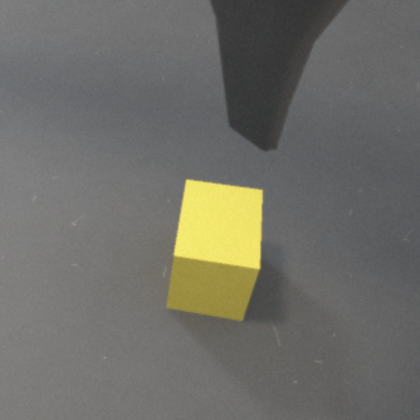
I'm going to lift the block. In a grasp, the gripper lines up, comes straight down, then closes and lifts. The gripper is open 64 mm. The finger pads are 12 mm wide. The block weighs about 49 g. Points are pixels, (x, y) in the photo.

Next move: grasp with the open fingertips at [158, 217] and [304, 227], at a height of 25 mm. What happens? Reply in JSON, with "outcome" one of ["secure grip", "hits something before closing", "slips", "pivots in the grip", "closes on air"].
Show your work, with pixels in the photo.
Way in: clear.
The fingers overlap it by 11 mm from their tips.
Width at the pads: 34 mm
Once gripped, the pads press on it about 5° from head-on.
Weight: about 49 g
Center of mass: [214, 249], 11 mm horizontally from the middle of where it's gripped
The pads can hold that.
Answer: {"outcome": "secure grip"}
